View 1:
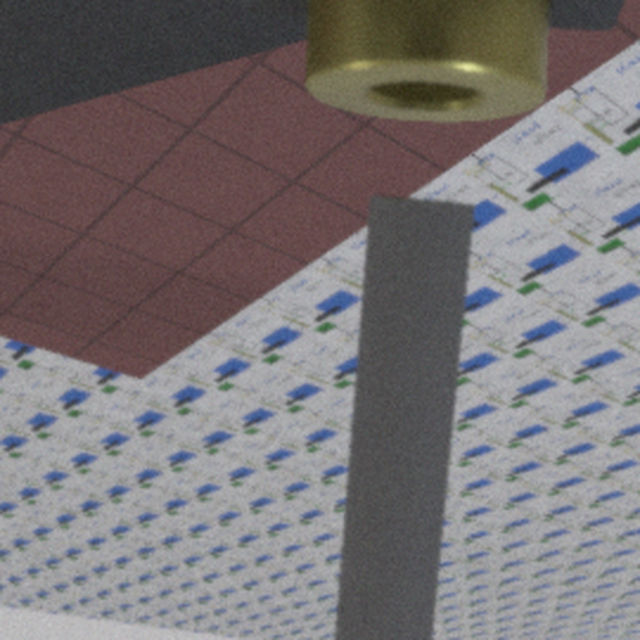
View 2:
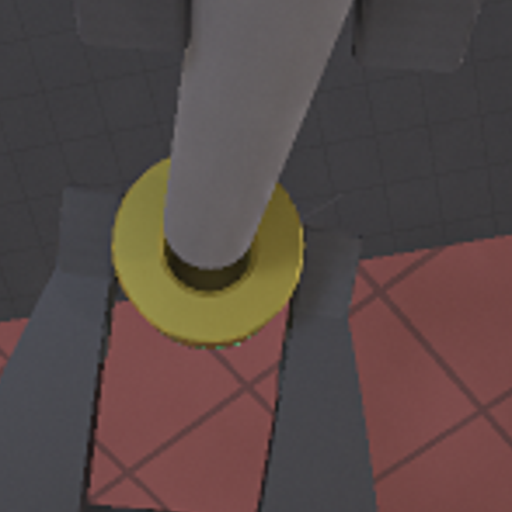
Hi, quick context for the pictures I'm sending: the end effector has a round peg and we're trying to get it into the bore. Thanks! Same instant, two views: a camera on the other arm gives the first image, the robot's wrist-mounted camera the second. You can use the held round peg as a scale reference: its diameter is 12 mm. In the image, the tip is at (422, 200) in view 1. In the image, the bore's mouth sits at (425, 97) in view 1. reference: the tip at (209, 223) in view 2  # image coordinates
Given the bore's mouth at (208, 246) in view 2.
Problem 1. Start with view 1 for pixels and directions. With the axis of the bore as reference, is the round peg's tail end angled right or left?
left
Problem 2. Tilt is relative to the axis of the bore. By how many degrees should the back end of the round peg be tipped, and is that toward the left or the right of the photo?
2.8°, toward the right.
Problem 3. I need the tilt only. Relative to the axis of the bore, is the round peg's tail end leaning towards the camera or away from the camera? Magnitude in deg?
8.1 degrees away
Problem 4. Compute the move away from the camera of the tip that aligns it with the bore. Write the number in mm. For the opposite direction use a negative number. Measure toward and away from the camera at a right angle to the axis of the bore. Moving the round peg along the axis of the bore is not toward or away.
-1.8
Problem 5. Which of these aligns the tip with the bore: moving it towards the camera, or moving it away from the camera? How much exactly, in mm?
1.8 mm towards
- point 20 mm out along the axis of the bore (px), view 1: (418, 276)
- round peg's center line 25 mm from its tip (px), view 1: (403, 412)
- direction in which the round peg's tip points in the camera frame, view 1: [0.09, -0.98, -0.15]
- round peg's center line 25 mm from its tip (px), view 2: (224, 167)
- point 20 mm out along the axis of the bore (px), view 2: (208, 230)
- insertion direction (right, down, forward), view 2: [-0.06, -0.09, 0.99]
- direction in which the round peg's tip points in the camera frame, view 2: [-0.13, 0.04, 0.99]
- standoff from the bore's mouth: 11.3 mm
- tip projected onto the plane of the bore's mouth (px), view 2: (209, 233)
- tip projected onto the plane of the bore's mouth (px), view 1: (426, 100)
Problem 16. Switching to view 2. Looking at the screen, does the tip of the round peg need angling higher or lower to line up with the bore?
Higher
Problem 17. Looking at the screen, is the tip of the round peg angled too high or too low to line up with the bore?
Too low
